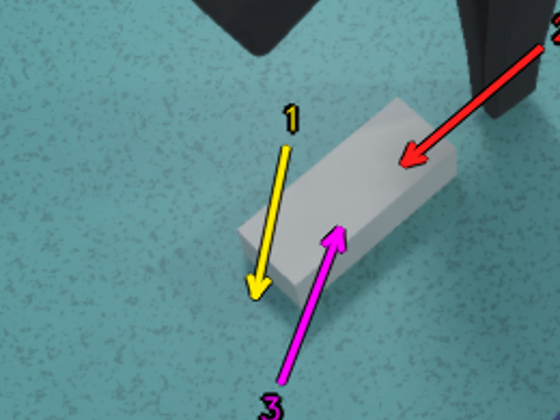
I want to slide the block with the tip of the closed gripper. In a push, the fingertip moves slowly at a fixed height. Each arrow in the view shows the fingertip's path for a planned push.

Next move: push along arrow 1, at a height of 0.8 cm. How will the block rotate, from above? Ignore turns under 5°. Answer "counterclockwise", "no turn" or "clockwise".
counterclockwise
